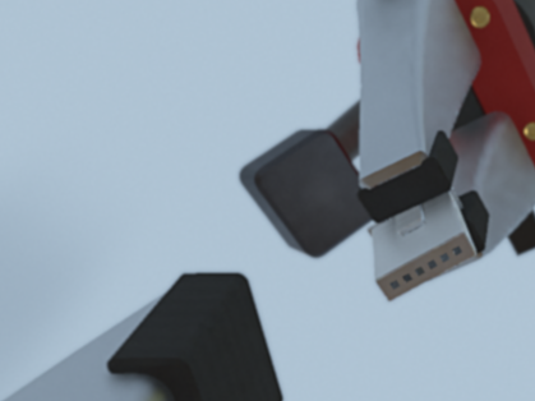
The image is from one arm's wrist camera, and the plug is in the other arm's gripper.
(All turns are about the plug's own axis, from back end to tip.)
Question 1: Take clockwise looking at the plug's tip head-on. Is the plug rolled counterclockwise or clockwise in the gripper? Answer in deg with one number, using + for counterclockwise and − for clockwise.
0
